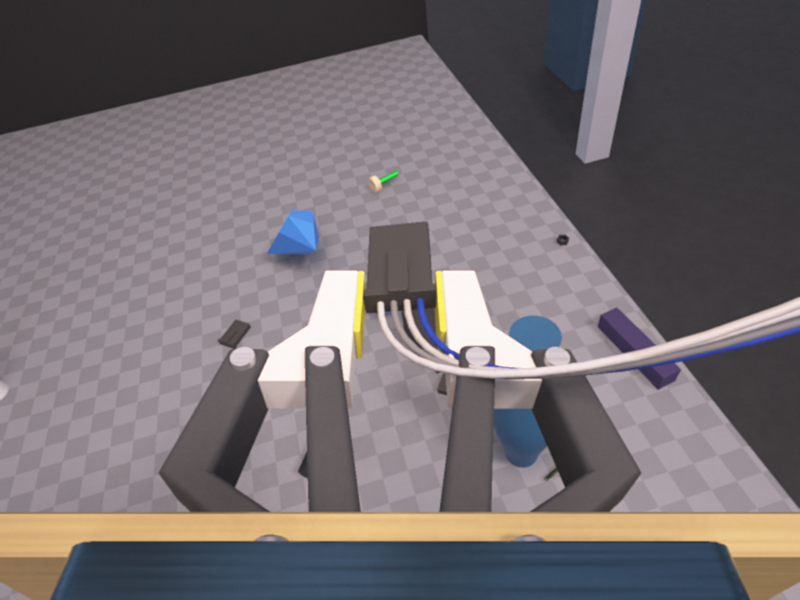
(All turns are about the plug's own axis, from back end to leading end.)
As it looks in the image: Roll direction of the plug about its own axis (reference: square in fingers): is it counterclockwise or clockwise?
Counterclockwise
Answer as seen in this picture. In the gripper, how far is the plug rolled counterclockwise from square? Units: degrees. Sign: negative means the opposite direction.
7
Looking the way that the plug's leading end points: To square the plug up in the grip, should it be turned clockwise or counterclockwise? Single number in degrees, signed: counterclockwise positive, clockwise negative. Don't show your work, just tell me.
-7
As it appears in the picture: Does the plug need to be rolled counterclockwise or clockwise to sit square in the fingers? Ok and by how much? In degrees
7° clockwise
